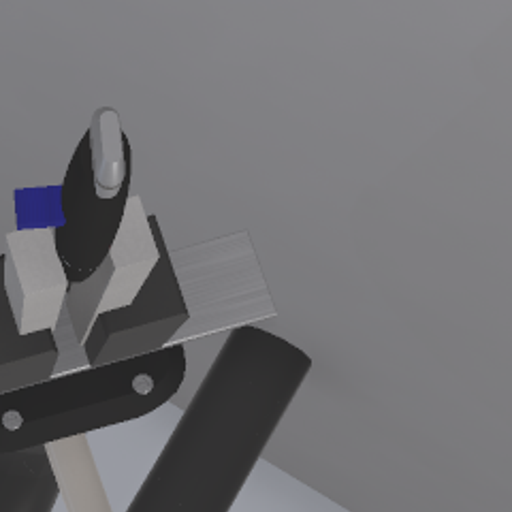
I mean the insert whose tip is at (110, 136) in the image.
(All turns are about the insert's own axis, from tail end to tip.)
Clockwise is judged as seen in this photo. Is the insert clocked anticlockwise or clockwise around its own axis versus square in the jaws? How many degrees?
12° clockwise
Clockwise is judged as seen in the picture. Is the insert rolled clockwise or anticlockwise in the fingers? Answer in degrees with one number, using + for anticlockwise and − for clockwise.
-12
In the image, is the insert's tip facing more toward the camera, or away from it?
toward
